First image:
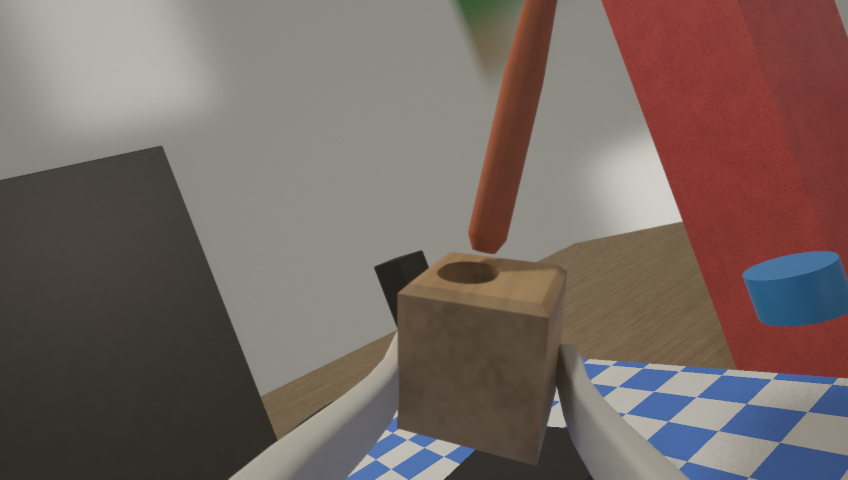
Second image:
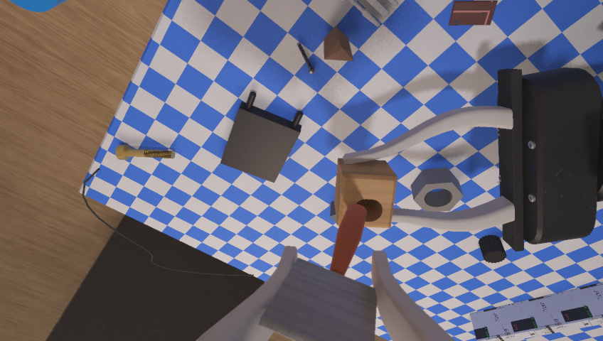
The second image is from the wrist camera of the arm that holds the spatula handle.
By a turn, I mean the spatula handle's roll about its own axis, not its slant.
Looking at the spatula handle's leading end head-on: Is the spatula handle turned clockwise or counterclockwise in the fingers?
Counterclockwise
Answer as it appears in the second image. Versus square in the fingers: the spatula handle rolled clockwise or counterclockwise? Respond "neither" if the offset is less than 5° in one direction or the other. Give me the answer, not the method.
Clockwise
